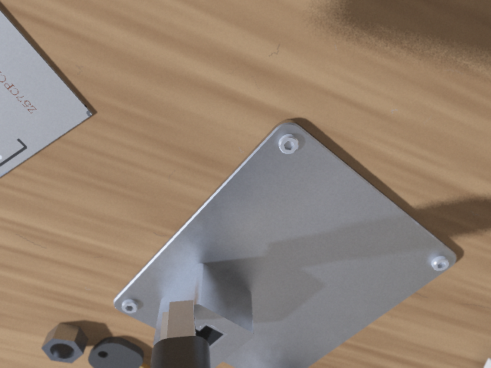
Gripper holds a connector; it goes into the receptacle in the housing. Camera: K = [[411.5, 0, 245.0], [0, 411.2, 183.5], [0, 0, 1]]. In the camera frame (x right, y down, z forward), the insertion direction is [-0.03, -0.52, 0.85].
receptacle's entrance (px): (203, 339)
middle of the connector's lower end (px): (182, 316)
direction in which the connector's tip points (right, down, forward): [-0.12, -0.38, 0.92]
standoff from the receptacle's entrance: 3.2 mm
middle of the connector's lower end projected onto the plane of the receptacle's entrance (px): (183, 308)
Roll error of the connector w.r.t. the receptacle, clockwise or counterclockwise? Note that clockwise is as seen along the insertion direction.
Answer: counterclockwise
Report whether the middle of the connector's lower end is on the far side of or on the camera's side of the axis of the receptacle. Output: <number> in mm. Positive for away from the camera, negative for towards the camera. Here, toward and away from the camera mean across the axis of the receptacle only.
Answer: -13.5
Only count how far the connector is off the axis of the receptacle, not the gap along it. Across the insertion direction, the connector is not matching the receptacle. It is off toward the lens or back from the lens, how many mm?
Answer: Toward the lens, 13.5 mm.
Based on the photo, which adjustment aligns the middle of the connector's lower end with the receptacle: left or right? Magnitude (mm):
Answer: right, 6.6 mm
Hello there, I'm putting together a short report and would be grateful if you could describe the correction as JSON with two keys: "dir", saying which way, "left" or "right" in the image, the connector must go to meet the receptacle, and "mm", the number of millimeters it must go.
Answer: {"dir": "right", "mm": 6.6}
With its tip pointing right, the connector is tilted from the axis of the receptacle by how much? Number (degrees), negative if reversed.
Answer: -4
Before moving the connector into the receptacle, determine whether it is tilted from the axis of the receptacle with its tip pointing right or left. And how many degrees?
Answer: left, 4°
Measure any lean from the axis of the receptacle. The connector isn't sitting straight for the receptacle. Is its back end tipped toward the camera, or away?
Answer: Toward
